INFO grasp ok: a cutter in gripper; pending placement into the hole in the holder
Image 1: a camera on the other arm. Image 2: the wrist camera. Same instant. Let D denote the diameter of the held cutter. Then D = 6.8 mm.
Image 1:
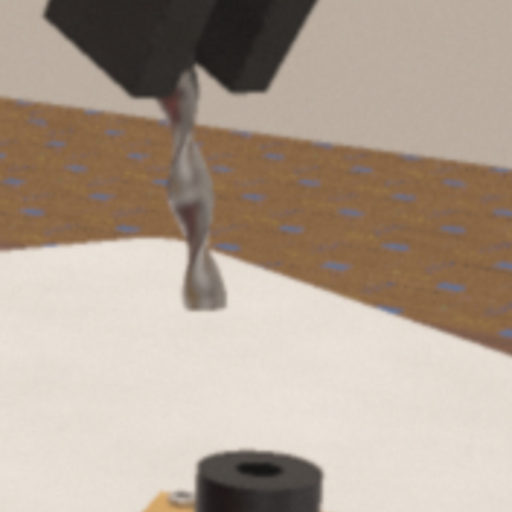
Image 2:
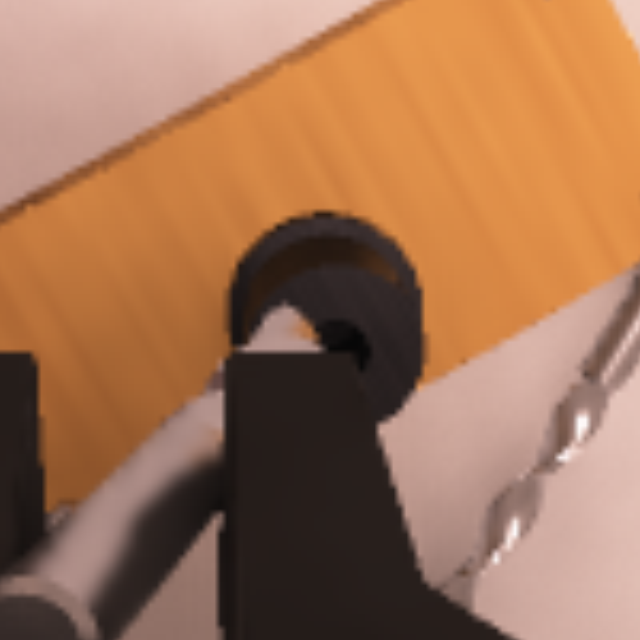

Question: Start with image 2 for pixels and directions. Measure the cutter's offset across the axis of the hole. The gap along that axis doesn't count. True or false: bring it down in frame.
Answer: True
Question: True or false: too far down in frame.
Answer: False
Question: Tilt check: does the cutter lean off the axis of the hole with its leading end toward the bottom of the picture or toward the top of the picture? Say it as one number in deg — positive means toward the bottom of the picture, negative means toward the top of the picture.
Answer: +0.6
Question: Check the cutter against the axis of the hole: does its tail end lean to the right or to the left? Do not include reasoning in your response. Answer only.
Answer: left
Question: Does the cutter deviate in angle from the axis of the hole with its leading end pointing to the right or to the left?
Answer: right
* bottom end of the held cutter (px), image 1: (205, 307)
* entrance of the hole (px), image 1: (259, 469)
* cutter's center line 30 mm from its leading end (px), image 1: (179, 118)
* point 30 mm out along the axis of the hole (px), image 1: (269, 275)
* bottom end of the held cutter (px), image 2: (299, 338)
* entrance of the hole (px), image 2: (335, 353)
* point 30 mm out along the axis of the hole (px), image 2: (358, 440)
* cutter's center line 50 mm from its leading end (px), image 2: (135, 527)
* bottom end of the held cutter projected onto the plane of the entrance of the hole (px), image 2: (289, 281)
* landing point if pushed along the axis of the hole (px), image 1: (198, 462)
